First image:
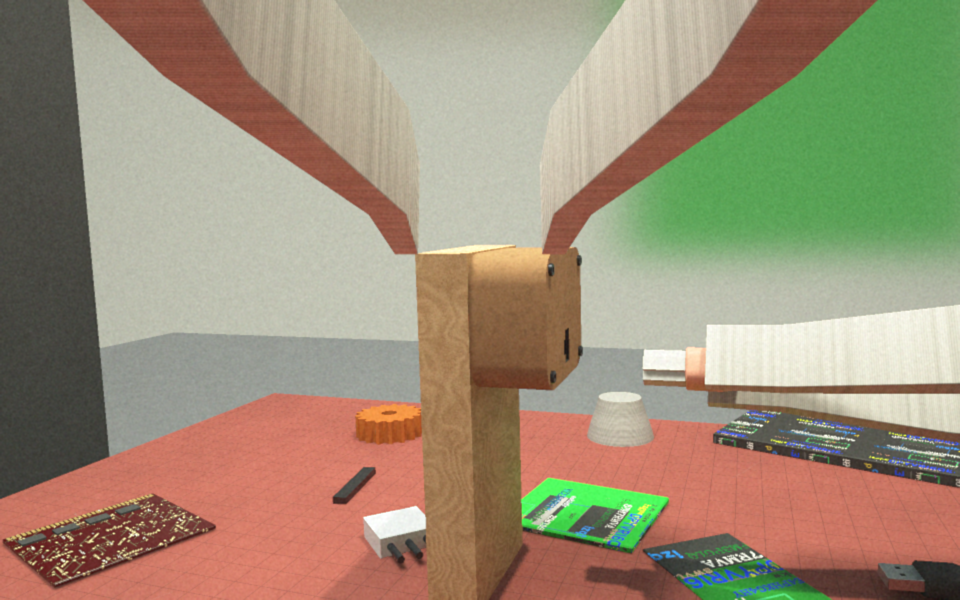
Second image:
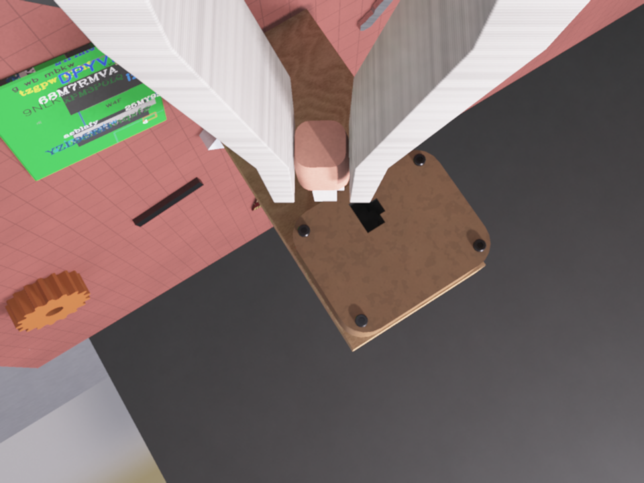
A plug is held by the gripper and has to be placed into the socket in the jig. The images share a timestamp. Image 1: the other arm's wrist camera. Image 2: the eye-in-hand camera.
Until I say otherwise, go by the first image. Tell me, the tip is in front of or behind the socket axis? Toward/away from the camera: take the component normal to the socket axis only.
behind

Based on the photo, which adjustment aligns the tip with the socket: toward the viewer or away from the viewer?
toward

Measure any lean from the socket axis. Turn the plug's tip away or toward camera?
away

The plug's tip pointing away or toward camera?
toward

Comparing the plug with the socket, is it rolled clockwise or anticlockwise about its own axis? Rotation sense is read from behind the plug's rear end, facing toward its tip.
clockwise
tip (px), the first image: [643, 367]
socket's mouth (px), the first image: [567, 345]
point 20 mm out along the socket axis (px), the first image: [622, 346]
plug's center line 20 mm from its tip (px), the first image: [700, 369]
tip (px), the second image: [325, 182]
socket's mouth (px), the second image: [366, 213]
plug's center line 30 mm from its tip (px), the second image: [320, 148]
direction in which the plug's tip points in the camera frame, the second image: [0.05, 0.20, 0.98]
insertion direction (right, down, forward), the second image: [0.02, 0.21, 0.98]
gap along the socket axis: 26.6 mm
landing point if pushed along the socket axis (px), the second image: [327, 206]
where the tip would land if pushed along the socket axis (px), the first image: [573, 364]

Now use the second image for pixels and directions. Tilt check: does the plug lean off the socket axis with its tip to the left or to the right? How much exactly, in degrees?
right, 1°
